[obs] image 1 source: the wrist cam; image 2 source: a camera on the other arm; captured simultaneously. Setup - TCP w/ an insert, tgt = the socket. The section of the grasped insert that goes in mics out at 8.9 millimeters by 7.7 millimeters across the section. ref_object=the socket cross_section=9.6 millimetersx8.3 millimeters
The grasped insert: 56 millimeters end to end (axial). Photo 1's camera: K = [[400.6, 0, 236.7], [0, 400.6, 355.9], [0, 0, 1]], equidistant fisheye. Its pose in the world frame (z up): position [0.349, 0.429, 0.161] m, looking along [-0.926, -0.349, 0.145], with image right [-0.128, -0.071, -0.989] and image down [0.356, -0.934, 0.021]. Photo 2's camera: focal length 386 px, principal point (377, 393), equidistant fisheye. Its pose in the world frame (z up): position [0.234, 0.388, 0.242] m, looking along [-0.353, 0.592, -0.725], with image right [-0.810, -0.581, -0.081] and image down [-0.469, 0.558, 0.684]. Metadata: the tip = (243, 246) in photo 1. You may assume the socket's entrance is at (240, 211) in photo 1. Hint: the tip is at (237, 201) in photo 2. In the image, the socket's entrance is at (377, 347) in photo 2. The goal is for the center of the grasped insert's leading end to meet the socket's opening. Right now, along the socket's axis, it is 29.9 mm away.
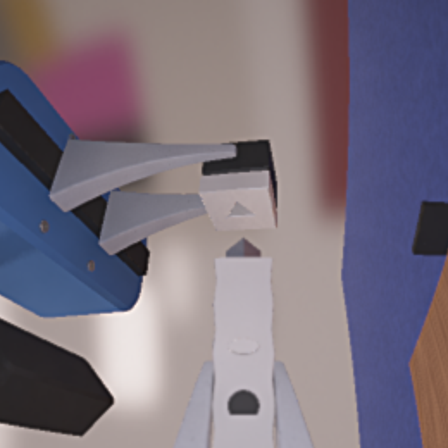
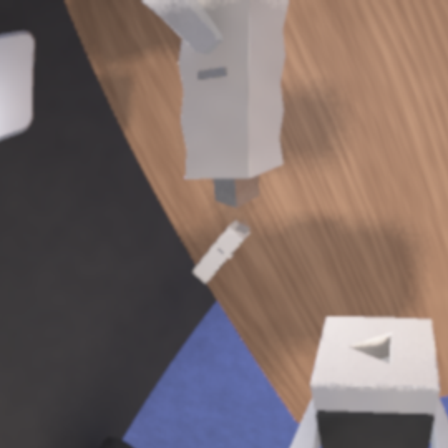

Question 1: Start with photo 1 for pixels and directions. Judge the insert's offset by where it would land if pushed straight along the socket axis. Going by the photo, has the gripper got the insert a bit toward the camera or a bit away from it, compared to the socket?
A bit toward the camera, 28 mm.
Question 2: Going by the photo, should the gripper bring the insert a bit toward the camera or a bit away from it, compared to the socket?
A bit away from the camera, 28 mm.
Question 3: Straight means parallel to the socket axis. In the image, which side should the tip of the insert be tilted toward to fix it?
Right
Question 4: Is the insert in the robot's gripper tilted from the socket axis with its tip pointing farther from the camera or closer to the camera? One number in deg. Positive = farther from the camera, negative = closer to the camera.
-4
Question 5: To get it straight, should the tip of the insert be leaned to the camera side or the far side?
Lean it 4° to the far side.
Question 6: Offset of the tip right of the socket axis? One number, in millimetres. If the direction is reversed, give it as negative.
1
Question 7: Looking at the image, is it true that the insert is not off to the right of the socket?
No
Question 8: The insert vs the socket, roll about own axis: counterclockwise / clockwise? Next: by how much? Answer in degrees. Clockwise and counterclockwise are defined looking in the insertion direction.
Clockwise, 10°
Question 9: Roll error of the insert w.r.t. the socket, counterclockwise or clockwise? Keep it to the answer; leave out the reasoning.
Clockwise
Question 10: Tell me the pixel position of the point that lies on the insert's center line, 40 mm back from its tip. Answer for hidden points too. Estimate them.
(243, 410)
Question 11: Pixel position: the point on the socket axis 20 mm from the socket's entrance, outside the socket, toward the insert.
(237, 262)
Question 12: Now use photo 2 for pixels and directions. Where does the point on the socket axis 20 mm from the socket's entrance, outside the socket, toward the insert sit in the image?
(378, 259)
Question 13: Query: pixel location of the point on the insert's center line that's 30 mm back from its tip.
(233, 48)
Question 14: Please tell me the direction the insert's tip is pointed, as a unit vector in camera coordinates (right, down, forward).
[-0.08, 0.72, 0.69]
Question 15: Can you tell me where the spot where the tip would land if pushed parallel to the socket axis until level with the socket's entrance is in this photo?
(260, 325)
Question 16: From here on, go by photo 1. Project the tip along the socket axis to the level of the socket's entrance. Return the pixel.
(248, 157)
